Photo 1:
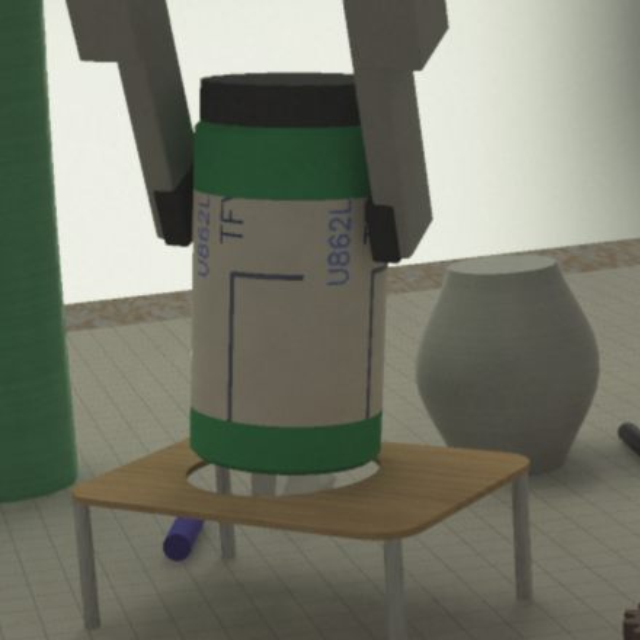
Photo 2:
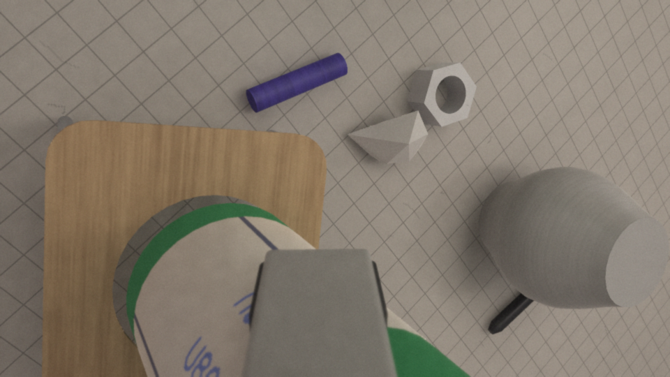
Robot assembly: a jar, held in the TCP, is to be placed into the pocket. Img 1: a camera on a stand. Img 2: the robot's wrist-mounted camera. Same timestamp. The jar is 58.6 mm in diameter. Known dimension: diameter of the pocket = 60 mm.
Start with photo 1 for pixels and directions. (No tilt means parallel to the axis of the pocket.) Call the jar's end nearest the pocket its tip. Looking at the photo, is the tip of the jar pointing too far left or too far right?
It's pointing too far left.
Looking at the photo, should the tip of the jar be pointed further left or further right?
It should be pointed further right.
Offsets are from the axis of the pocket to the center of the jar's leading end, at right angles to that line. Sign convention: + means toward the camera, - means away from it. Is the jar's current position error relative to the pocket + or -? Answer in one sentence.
The error is -.
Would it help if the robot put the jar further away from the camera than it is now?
No
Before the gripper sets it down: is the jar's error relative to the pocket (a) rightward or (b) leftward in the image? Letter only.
a
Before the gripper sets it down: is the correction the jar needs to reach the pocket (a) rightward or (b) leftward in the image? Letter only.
b
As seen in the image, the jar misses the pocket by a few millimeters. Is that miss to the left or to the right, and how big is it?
To the right, 1.0 mm
